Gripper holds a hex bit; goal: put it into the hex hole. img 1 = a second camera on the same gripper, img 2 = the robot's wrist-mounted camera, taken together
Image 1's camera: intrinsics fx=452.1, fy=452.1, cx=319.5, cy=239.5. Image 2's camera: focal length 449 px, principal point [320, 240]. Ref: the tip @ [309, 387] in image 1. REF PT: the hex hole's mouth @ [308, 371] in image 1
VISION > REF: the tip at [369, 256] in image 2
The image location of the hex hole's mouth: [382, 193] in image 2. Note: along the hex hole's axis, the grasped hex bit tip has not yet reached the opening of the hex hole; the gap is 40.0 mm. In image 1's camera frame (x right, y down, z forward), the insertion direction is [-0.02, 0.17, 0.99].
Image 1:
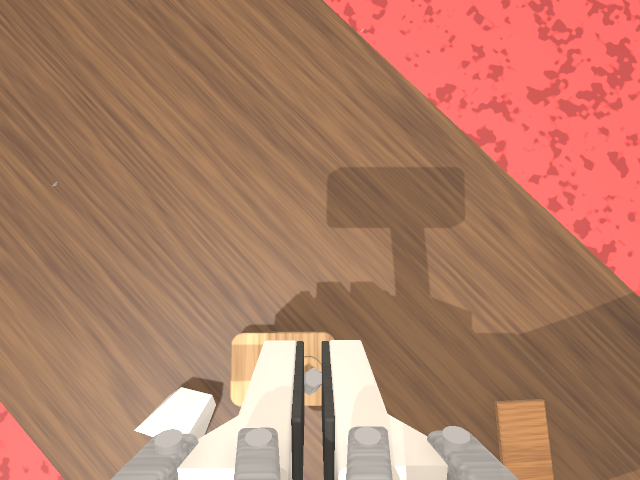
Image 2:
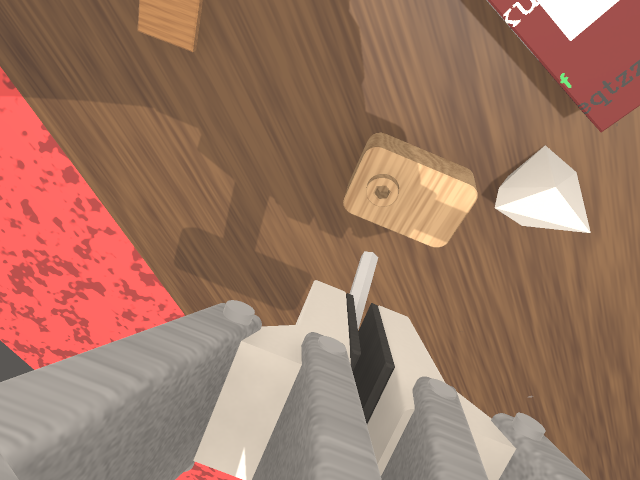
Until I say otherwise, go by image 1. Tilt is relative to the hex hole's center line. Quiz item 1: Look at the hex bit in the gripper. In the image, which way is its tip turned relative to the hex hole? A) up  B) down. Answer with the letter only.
B

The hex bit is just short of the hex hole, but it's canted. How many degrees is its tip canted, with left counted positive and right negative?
+2°

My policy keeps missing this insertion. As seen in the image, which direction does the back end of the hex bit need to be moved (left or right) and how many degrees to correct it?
Left, 2 degrees
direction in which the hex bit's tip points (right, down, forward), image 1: [-0.05, 0.37, 0.93]
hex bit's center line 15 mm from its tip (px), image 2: [358, 296]
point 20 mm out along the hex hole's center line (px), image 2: [377, 222]
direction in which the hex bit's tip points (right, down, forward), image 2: [0.28, -0.68, 0.67]
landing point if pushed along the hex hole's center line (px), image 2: [380, 191]
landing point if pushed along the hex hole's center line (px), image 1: [310, 372]

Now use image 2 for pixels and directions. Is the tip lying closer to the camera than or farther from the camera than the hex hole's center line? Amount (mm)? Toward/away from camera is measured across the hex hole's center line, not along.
closer, 0.4 mm
